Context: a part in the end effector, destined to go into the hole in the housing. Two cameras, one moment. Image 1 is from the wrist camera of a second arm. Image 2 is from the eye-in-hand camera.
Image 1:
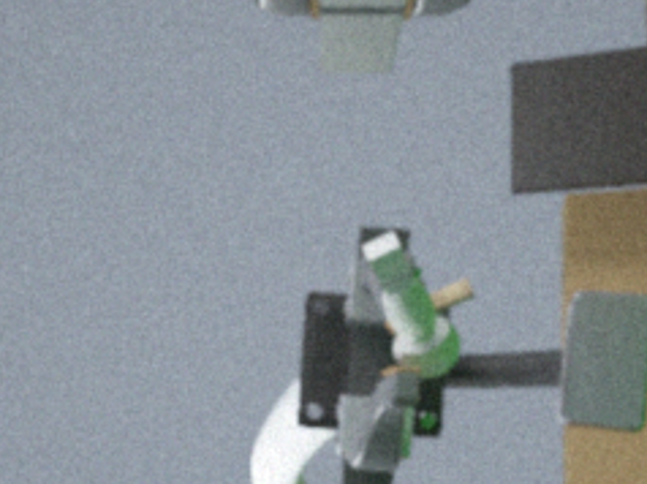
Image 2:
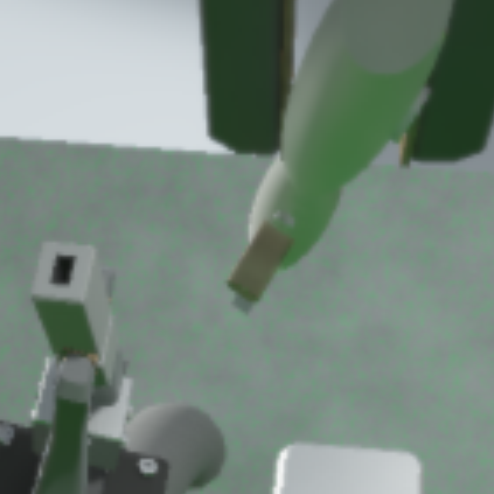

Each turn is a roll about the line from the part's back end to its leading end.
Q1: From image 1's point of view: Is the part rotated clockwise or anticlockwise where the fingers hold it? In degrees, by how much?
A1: Anticlockwise, 28.1°
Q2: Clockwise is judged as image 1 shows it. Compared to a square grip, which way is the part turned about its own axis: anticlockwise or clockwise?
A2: Anticlockwise
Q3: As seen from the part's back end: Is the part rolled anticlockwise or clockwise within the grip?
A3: Clockwise
